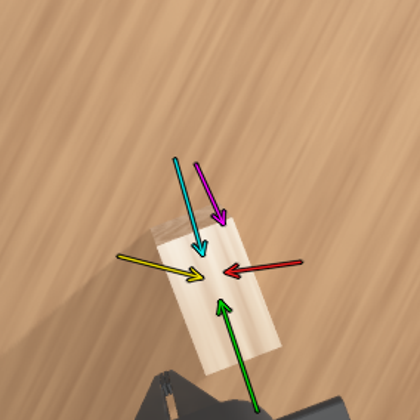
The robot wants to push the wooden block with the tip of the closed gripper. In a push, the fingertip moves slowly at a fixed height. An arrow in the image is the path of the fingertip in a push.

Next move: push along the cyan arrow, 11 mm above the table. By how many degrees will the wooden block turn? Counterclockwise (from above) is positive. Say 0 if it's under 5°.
0
